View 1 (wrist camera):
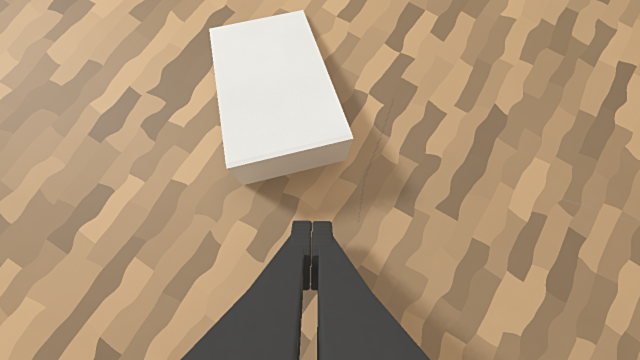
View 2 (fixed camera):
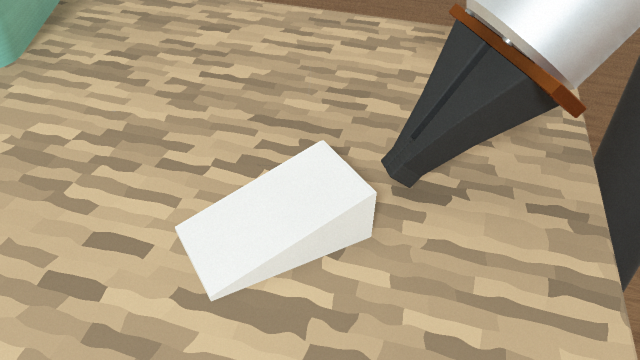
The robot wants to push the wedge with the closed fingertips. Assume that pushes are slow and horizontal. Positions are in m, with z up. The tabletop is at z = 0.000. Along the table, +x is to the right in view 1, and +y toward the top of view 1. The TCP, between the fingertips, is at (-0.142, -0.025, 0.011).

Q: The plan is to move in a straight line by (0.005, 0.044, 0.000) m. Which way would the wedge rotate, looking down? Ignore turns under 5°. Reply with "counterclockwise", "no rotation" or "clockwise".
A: counterclockwise

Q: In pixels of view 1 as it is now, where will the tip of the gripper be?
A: (324, 134)

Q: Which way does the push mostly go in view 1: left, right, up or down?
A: up

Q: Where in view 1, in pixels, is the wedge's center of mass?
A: (278, 104)

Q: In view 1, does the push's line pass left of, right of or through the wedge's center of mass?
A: Right of it
